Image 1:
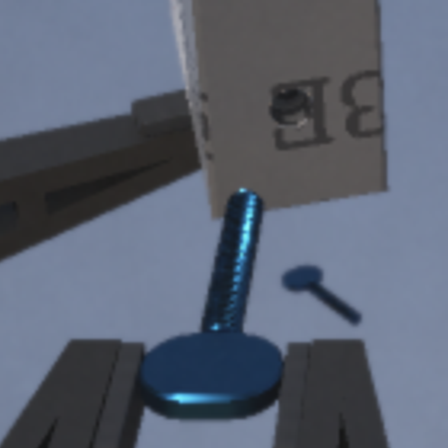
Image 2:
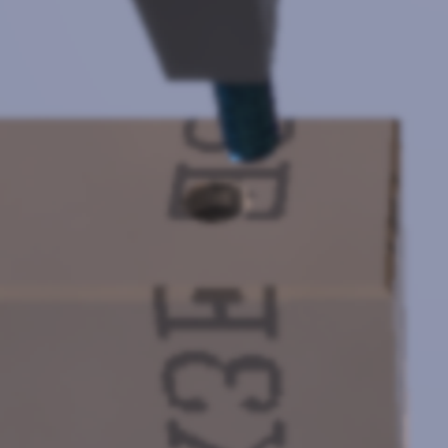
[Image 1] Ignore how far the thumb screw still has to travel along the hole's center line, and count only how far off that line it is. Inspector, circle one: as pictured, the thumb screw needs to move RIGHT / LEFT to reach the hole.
Right
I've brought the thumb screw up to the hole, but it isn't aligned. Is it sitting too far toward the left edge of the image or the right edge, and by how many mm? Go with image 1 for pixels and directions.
The left edge, 7.1 mm
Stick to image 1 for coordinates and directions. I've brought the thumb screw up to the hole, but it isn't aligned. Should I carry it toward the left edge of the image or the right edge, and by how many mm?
The right edge, 7.1 mm
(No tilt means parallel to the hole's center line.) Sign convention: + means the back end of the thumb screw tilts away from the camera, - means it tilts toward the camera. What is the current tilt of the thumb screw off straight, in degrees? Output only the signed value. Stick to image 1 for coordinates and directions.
-4
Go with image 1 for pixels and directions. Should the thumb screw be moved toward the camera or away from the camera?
toward the camera
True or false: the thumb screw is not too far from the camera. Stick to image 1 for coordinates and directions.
False
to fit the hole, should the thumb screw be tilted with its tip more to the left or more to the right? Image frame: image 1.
left
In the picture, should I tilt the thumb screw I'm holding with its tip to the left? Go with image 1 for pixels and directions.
Yes
